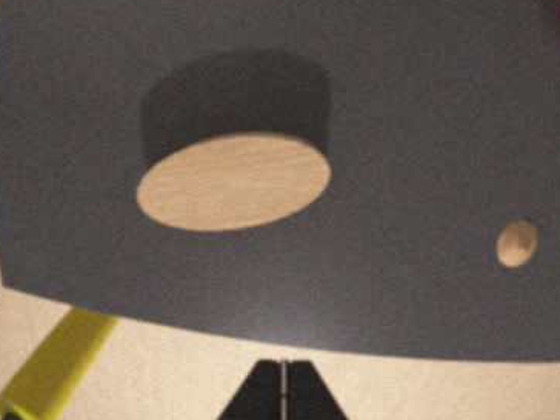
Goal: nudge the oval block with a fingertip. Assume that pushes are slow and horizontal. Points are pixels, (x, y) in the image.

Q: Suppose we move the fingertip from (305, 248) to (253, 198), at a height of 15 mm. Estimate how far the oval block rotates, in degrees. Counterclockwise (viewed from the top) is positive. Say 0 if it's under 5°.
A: 0
